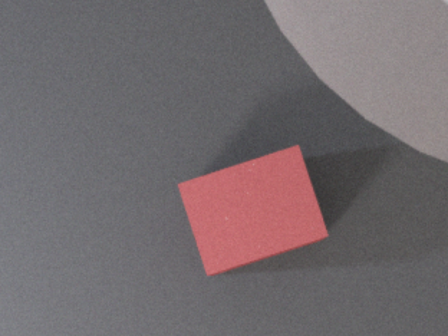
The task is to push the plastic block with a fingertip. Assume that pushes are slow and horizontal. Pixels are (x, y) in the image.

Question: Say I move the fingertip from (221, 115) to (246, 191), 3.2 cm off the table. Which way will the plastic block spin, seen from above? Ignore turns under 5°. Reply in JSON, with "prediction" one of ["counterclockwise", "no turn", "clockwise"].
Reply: {"prediction": "no turn"}
